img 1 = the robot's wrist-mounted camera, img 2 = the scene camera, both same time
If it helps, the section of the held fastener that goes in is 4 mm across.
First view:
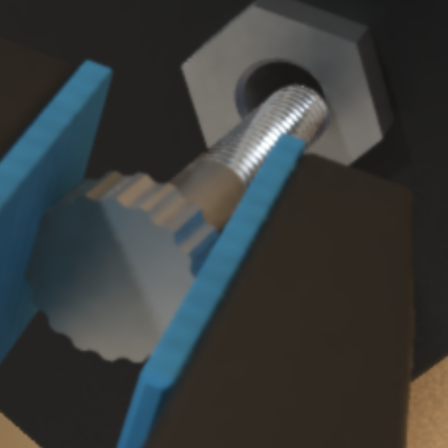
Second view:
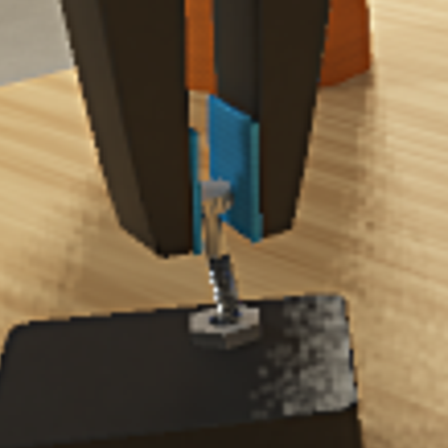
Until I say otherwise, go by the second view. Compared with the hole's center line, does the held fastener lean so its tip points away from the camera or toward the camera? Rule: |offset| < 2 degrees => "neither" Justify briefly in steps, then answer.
Tip at (231, 315)
20 mm back along its center line: (207, 212)
If it were straight, that would be at (218, 209)
The difference has a component of 1.9 px toward the camera
At about 1.97 px/mm, that's 1.9 / 1.97 = 1.0 mm
Its tail end leans asin(1.0 / 20) = 3° that way, so its tip points away from the camera
Answer: away

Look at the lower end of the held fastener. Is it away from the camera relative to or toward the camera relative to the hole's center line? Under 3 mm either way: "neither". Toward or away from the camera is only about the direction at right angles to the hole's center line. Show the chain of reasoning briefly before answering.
The second view: tip at (231, 315), hole at (224, 319)
The first view: tip at (300, 112), hole at (282, 102)
Let g be the gap along the axis, d the offset away from the second view's camera, and s the offset to the right in the second view
s ≈ 1.2 mm
In the second view it looks 0.5 mm out along the axis: 0.92 g + 0.39 d = 0.5
In the first view it looks -0.2 mm out along the axis: 0.49 g - 0.86 d + 0.11 s = -0.2
Solving: g = 0.3 mm, d = 0.6 mm
Answer: neither

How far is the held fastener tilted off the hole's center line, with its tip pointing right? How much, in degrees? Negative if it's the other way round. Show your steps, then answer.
Tip at (231, 315)
20 mm back along its center line: (207, 212)
If it were straight, that would be at (218, 209)
The difference has a component of 11.2 px left
At about 6.08 px/mm, that's 11.2 / 6.08 = 1.8 mm
Its tail end leans asin(1.8 / 20) = 5° that way, so its tip points right
Answer: 5

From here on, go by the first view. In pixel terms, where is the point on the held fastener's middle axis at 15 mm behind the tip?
(192, 208)

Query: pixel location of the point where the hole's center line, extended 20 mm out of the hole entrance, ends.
(165, 248)

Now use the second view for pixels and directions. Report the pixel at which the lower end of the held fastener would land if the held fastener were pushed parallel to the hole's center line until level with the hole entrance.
(231, 317)

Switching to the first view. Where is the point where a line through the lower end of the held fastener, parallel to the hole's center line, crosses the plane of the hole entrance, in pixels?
(302, 110)

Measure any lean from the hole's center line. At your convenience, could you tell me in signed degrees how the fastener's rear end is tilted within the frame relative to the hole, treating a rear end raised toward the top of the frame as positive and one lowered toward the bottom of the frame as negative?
+2°

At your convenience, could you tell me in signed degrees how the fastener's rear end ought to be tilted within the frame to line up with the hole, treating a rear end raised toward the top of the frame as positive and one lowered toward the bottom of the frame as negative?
-2°
